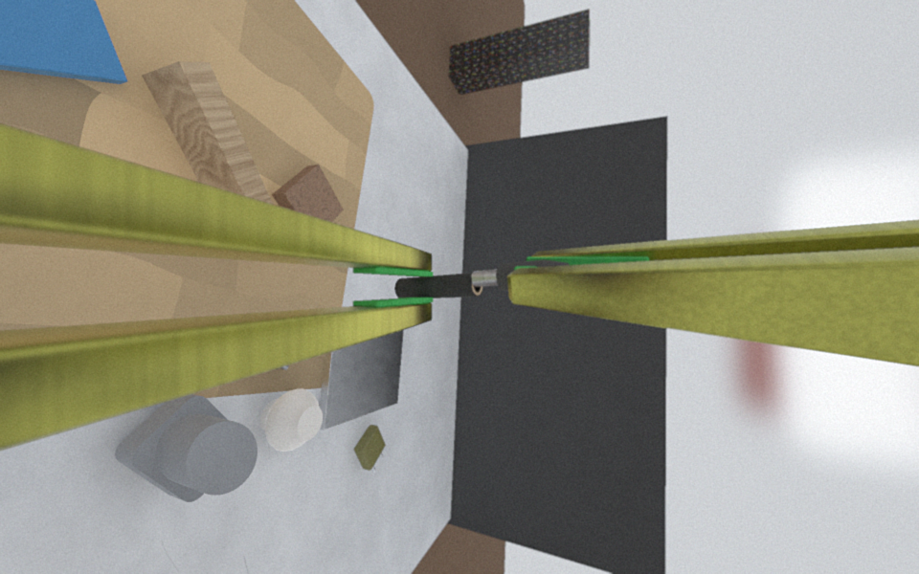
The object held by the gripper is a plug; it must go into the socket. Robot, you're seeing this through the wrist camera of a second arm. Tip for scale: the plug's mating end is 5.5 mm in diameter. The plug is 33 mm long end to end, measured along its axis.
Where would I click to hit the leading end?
[473, 279]
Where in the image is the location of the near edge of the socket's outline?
[473, 284]
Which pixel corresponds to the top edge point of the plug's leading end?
[473, 273]
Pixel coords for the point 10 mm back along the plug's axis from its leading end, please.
[499, 277]
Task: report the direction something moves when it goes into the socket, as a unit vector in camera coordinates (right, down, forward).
[-0.84, 0.05, 0.53]
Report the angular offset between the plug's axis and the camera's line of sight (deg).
60.2
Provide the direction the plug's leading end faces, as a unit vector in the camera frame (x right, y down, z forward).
[-0.84, 0.05, 0.53]
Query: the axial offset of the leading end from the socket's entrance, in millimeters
0.2
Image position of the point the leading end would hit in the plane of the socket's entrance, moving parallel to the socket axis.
[473, 279]
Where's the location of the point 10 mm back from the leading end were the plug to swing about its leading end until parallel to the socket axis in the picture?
[499, 277]
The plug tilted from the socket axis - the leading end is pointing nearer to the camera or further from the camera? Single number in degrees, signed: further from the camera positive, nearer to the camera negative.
0.0
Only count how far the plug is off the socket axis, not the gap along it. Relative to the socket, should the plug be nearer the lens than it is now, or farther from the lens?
Farther
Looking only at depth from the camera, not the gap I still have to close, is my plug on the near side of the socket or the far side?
It's on the near side.
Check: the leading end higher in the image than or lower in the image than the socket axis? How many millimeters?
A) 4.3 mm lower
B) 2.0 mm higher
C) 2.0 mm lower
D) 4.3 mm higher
B
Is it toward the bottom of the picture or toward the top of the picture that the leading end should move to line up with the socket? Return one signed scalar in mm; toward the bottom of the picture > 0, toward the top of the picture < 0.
2.0
